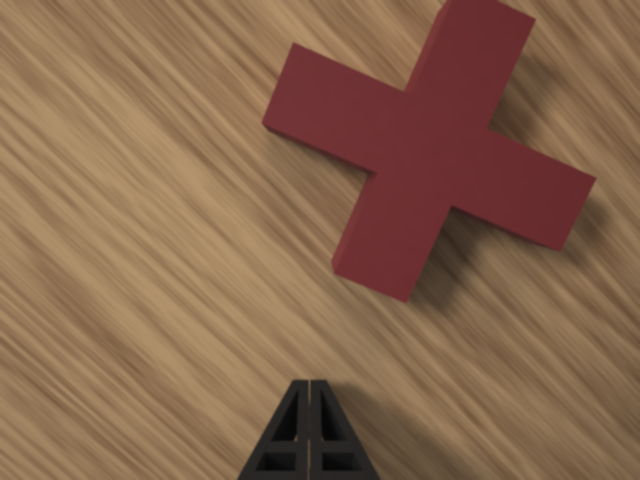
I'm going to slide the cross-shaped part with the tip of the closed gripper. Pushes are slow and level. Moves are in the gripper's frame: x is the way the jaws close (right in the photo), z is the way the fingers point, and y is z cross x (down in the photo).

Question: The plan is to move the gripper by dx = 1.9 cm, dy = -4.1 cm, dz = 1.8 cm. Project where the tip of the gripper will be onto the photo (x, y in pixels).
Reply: [383, 240]

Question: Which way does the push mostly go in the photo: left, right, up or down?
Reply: up

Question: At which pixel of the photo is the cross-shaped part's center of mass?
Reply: [422, 153]

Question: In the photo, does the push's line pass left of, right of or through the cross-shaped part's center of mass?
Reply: Through it

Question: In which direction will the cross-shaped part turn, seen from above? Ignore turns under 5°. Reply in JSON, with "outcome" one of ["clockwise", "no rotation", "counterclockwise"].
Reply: {"outcome": "no rotation"}
